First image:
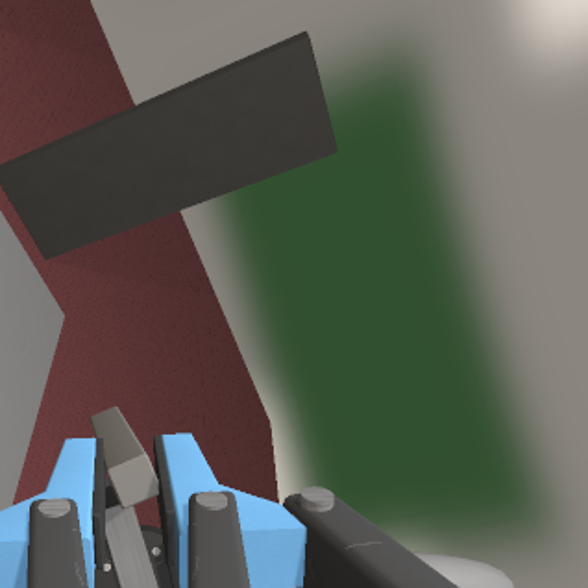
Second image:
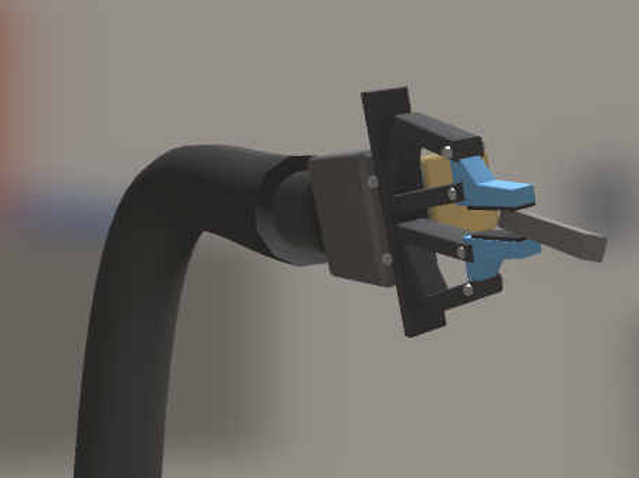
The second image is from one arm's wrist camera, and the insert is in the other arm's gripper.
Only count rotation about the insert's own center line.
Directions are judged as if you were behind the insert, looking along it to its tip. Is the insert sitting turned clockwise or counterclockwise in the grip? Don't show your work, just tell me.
counterclockwise
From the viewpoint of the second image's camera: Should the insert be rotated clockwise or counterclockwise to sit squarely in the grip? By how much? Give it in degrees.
20° counterclockwise
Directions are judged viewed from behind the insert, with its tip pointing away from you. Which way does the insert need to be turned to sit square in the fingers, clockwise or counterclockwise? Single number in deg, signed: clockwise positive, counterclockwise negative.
20
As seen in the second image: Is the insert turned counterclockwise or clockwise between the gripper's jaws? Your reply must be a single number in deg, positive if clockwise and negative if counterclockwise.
20
